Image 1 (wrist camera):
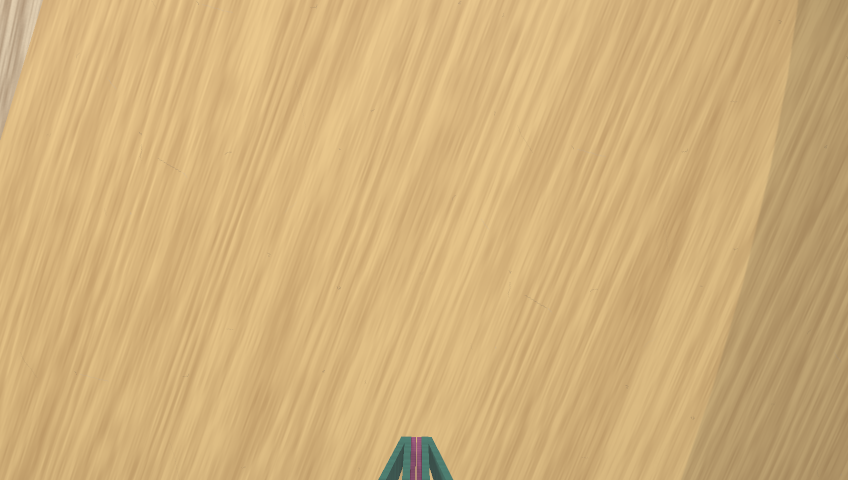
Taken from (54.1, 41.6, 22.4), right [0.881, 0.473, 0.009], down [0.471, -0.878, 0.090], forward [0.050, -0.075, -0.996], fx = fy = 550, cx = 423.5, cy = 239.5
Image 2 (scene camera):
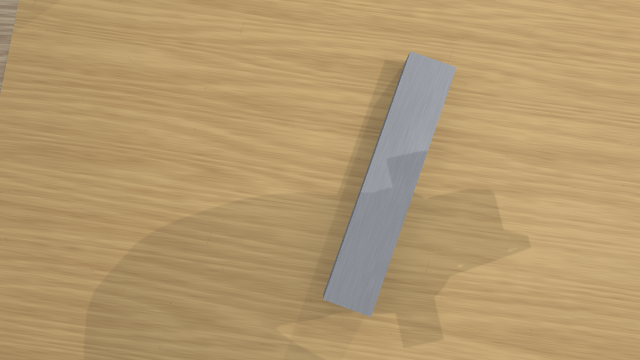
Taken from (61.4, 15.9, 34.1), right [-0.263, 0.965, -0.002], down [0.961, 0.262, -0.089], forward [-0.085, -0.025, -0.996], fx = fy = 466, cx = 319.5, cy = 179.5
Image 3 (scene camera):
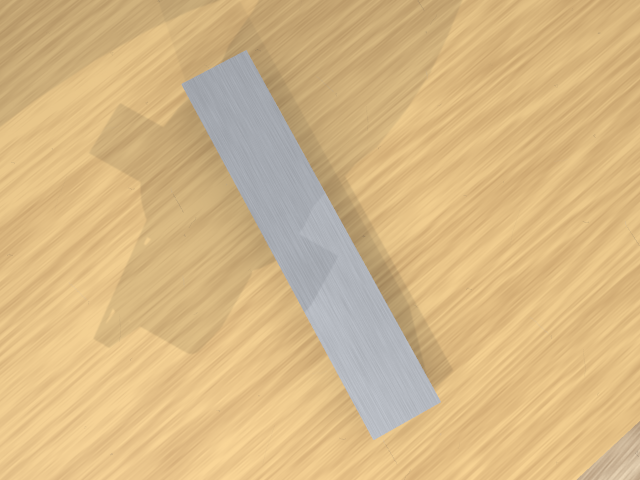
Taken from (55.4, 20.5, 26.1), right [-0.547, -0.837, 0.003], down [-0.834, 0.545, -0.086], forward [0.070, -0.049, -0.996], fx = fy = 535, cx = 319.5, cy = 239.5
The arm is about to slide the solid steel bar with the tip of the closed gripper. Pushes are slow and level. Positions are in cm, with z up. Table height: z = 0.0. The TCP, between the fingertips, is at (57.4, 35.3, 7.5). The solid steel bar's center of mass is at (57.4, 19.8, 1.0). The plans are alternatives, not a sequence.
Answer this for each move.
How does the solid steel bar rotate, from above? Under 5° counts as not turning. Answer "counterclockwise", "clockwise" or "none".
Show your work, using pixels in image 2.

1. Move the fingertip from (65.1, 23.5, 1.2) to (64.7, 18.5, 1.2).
Center of mass: (389, 182)
Path: (413, 301) to (344, 276)
Looking along the push, its line passes 7.3 cm left of the center of mass.
Pushing on the left turns it clockwise.
Answer: clockwise

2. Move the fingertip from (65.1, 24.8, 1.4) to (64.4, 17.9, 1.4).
Center of mass: (389, 182)
Path: (432, 307) to (337, 271)
Looking along the push, its line passes 7.1 cm left of the center of mass.
Pushing on the left turns it clockwise.
Answer: clockwise
